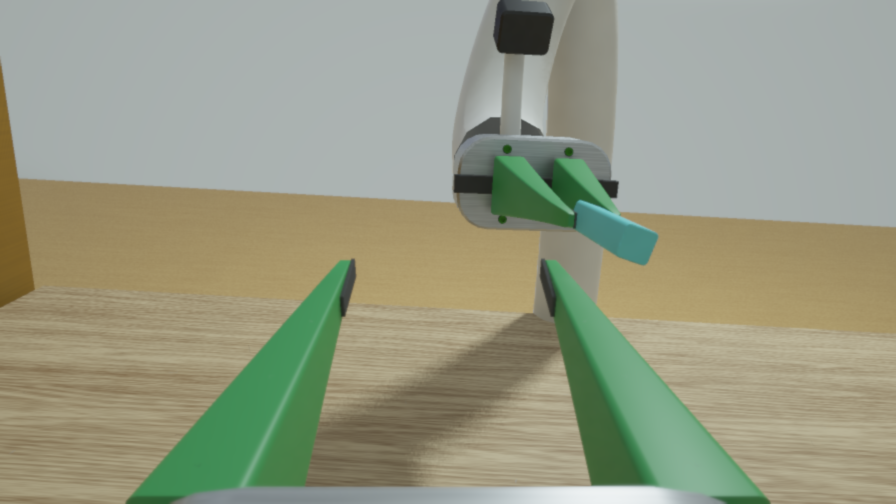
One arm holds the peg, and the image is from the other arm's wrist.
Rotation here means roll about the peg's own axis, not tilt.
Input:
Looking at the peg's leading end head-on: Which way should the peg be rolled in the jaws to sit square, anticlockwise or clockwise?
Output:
Anticlockwise
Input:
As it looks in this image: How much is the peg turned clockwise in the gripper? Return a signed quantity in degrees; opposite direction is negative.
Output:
17
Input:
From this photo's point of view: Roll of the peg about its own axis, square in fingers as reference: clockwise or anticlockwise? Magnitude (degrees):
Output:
Clockwise, 17 deg
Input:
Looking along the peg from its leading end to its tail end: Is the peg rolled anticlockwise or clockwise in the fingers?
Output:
Clockwise
